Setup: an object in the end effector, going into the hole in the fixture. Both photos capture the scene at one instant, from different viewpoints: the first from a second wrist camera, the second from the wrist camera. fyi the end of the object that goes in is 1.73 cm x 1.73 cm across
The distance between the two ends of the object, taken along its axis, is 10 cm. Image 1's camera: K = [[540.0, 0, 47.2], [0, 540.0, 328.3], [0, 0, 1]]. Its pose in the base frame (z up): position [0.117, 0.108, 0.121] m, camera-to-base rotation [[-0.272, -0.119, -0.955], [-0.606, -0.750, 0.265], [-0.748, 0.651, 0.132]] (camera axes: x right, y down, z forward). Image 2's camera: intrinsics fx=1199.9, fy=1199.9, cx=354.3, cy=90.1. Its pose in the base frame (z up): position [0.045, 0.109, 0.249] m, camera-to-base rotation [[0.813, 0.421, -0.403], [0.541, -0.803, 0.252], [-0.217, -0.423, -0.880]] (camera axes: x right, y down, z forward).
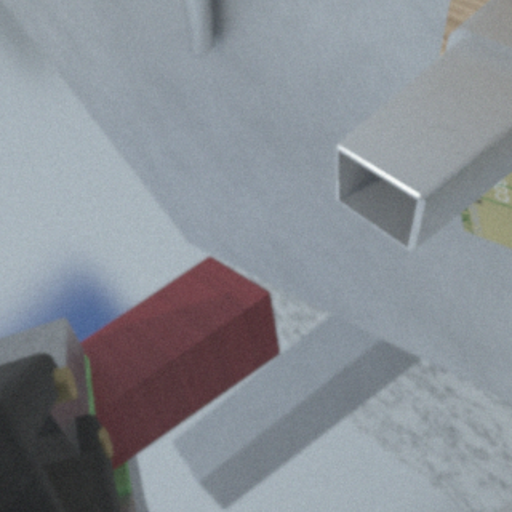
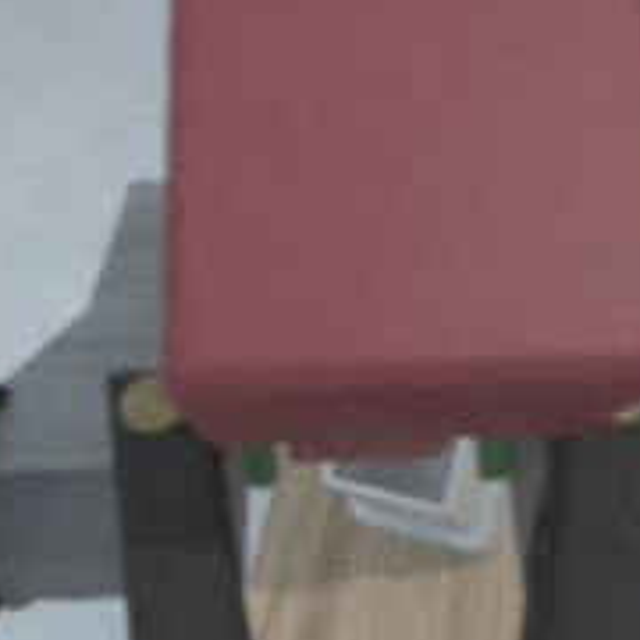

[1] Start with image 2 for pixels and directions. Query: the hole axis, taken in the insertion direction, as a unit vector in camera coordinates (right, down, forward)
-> [0.22, 0.42, 0.88]
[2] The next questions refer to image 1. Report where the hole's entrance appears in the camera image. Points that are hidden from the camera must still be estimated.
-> [373, 200]
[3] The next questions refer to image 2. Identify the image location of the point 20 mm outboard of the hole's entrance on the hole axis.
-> [372, 405]
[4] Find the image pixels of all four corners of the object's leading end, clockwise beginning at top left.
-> [294, 326], [421, 322], [428, 454], [296, 459]
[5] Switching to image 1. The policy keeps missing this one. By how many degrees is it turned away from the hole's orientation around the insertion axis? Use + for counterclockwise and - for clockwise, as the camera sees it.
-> 17°
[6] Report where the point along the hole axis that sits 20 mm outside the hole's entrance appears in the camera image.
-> [292, 267]
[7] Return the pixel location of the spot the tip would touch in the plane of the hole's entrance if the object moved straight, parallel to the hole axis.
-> [373, 197]
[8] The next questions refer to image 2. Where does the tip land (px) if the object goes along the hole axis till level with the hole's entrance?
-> [405, 432]
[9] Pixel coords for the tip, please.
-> [360, 389]
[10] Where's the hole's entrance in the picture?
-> [400, 431]
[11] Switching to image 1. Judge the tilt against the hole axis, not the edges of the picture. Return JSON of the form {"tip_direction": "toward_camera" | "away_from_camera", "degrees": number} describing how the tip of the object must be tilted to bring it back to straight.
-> {"tip_direction": "toward_camera", "degrees": 14}
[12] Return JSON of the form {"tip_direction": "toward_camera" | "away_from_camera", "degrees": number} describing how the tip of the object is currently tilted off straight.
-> {"tip_direction": "away_from_camera", "degrees": 14}
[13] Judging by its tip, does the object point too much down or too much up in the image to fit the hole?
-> down
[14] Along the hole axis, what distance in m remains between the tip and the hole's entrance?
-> 0.0314 m
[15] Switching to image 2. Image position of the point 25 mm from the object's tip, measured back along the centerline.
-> [367, 359]
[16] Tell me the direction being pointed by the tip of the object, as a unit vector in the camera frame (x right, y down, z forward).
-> [-0.02, 0.36, 0.93]
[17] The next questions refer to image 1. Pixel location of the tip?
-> [246, 302]
